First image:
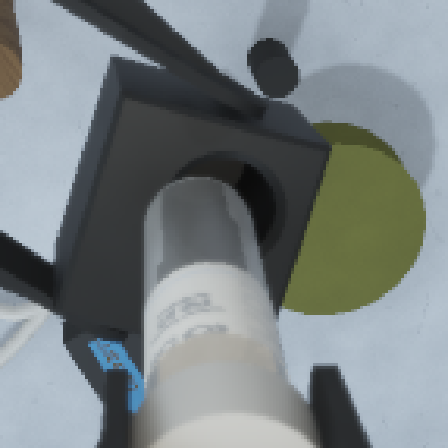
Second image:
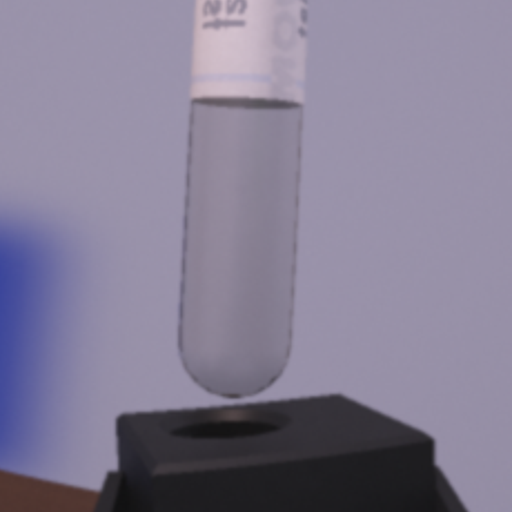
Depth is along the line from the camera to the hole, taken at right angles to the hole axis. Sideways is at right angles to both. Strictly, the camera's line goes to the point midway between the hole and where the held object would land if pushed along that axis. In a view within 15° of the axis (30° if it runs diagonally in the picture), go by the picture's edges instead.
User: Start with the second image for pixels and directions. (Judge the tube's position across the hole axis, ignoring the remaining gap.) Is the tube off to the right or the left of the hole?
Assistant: It's off to the right.

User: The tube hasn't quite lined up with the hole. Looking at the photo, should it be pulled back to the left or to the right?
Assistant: It should be pulled back to the left.

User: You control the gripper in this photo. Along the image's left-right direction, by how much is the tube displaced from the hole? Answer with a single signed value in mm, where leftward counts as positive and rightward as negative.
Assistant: -1 mm

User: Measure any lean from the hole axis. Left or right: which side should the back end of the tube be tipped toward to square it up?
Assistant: Left

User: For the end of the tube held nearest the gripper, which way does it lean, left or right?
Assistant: right

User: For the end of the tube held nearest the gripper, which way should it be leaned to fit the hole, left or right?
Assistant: left

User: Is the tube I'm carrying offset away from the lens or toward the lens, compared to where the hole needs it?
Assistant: It's offset toward the lens.
